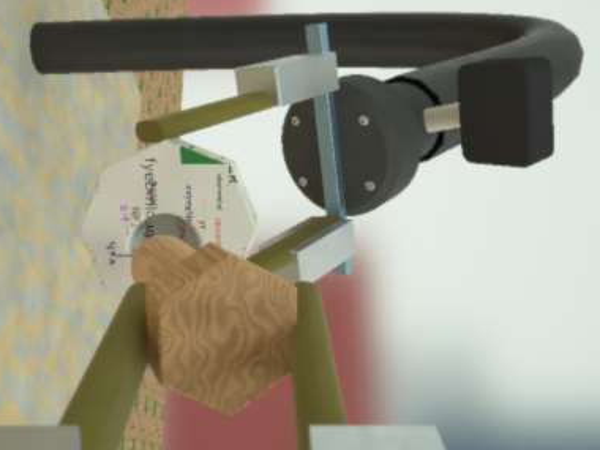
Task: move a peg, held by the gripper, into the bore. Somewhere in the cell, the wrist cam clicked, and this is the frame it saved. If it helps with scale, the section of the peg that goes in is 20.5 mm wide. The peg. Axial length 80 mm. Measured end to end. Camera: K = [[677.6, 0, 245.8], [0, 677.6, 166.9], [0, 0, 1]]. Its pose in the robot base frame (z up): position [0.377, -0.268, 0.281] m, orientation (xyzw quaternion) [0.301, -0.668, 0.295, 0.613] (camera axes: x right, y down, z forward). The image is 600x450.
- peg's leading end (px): (162, 266)
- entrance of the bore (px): (164, 248)
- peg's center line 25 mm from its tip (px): (178, 282)
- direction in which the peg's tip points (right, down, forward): [-0.30, -0.04, 0.95]
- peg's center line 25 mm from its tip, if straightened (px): (149, 285)
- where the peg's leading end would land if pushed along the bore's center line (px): (174, 248)
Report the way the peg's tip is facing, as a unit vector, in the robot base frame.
[-0.56, -0.74, -0.37]
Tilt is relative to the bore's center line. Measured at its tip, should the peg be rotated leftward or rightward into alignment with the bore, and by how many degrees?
Rightward, 19°
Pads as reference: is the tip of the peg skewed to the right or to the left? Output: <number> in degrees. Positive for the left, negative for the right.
19
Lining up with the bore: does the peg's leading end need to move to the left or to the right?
left
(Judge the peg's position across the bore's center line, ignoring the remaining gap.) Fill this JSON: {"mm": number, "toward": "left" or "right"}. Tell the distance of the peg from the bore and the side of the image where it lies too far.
{"mm": 4, "toward": "right"}
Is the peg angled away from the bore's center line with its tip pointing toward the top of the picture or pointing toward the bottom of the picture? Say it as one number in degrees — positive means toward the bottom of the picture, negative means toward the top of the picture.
1
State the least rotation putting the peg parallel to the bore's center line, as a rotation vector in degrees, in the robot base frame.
[-15, 11, 1]
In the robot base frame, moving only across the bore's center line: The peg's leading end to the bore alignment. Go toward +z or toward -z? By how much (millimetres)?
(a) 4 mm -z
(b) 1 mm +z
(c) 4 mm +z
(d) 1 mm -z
a
